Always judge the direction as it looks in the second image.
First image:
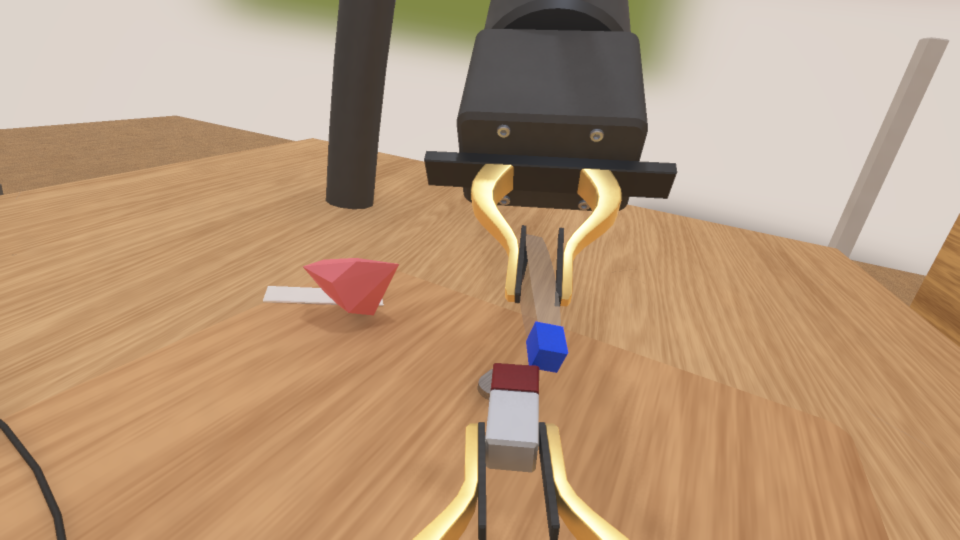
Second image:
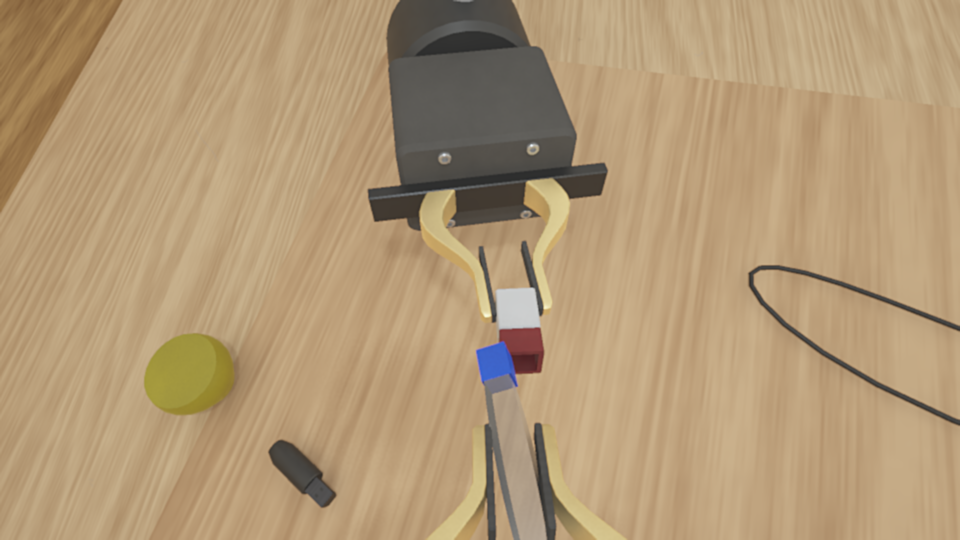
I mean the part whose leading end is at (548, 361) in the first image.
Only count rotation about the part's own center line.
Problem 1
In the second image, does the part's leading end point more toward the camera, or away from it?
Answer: away
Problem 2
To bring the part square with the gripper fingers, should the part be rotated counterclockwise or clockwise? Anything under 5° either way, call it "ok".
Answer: clockwise
